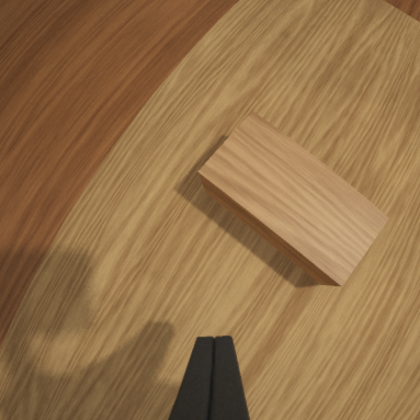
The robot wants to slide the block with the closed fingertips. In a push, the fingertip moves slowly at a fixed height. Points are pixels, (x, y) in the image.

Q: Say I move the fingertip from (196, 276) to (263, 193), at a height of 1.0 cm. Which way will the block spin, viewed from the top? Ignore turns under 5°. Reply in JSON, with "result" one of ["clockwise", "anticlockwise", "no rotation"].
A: {"result": "clockwise"}
